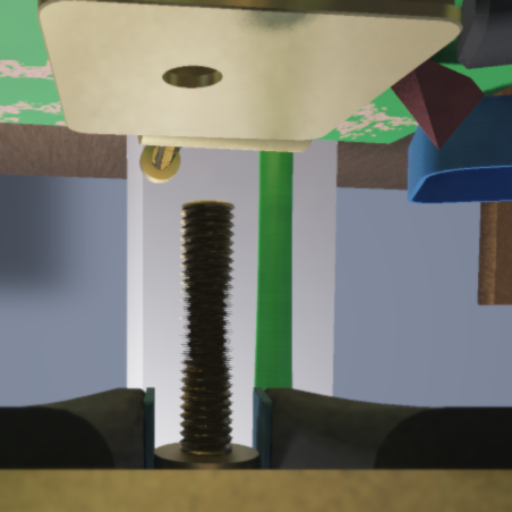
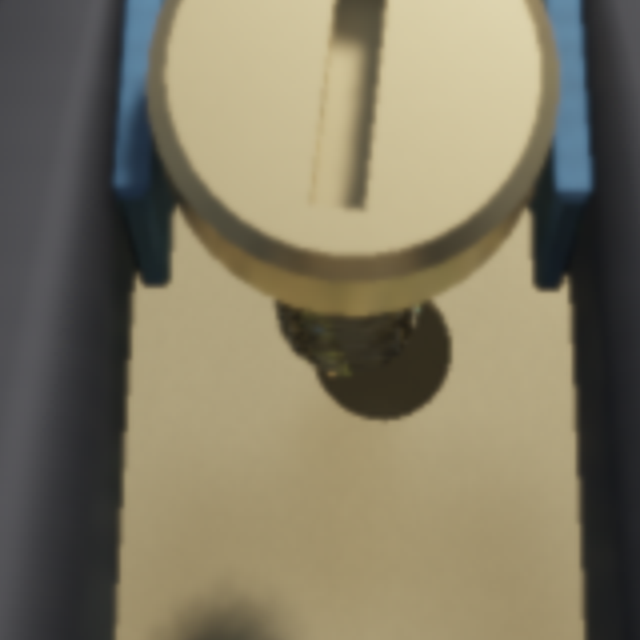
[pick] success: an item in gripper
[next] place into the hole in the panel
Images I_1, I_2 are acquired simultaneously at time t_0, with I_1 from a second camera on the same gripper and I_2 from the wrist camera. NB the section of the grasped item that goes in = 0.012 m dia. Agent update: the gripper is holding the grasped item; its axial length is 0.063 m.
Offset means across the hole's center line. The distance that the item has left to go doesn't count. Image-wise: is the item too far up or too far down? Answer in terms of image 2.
Too far down
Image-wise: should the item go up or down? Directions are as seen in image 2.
Up
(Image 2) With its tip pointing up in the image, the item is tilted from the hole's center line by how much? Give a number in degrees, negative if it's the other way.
3
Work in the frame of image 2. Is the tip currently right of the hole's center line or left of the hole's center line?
Left
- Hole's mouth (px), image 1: (192, 77)
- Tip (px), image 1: (207, 205)
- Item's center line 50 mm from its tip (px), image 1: (206, 435)
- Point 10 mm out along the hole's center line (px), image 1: (192, 123)
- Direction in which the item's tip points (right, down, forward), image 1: [0.01, -1.00, 0.00]
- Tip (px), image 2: (346, 303)
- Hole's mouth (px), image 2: (381, 348)
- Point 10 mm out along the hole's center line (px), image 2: (383, 321)
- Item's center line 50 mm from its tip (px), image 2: (351, 134)
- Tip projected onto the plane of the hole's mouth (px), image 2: (345, 381)
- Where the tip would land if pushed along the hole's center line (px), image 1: (208, 72)
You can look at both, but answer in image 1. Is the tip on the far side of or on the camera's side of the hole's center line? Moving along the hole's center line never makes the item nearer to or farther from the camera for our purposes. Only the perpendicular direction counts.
Camera's side
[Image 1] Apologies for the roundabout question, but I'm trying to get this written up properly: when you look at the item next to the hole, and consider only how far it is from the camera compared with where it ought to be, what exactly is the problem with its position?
It's too close to the camera
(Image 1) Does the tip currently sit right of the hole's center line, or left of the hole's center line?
Right
